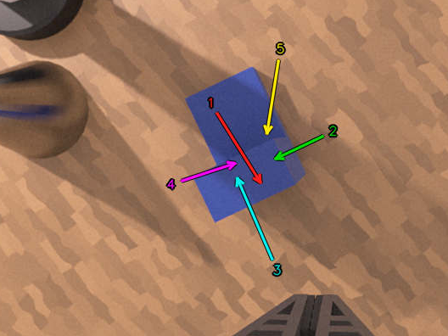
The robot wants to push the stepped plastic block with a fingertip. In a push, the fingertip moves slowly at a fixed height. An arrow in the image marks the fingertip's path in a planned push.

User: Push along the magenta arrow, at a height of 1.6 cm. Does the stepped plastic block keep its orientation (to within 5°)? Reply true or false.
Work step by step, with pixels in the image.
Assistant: The push goes from (182, 180) to (235, 163).
In the image, it goes mostly right.
The center of mass is at (250, 158).
The push's line passes through the center of mass.
Pushing right, through the center of mass, slides it with almost no turn.
Answer: true
